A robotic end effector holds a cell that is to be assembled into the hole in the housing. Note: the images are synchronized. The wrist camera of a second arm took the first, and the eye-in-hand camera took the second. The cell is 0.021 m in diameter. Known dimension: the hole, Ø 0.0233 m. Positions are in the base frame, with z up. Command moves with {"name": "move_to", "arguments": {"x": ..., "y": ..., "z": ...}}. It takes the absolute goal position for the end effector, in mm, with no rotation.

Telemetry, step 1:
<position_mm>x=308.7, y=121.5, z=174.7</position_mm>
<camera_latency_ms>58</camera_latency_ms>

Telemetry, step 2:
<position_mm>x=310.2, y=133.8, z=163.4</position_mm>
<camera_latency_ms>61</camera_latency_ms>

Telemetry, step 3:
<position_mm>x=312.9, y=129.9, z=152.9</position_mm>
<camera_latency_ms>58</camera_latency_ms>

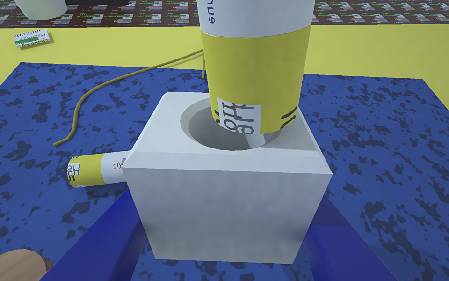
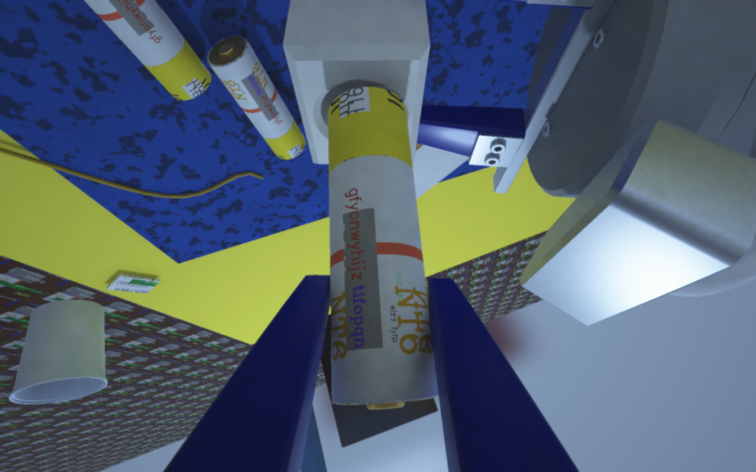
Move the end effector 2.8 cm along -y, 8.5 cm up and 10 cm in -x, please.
{"name": "move_to", "arguments": {"x": 212.9, "y": 101.9, "z": 237.9}}

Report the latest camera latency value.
58 ms
